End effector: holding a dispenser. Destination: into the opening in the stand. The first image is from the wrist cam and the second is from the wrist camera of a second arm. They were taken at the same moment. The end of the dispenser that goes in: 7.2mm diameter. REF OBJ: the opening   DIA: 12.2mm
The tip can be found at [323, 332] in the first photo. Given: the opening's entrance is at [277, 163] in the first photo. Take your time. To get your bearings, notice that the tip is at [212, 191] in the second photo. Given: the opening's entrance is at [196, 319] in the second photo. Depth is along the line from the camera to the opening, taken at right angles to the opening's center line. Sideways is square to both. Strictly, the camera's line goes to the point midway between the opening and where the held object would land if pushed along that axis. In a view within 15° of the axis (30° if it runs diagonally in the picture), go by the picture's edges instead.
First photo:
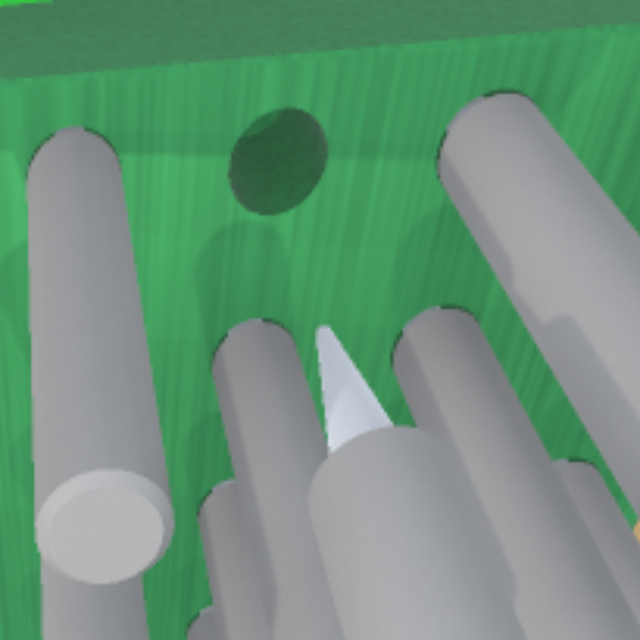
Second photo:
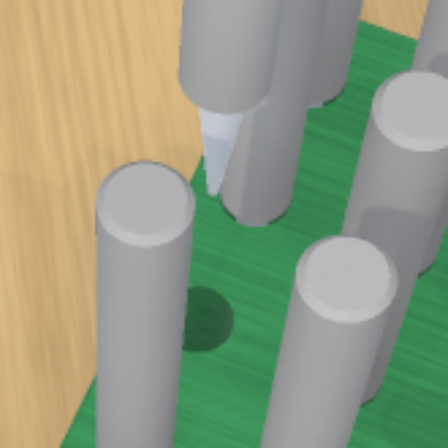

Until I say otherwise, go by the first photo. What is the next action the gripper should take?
It's lined up and straight, so guide it straight in.
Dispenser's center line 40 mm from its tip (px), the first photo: [411, 583]
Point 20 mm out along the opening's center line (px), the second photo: [203, 256]
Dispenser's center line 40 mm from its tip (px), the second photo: [232, 8]
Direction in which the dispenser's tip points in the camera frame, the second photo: [0.00, 0.35, 0.94]
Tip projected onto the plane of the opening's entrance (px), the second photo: [198, 327]
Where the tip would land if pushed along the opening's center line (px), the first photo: [266, 171]
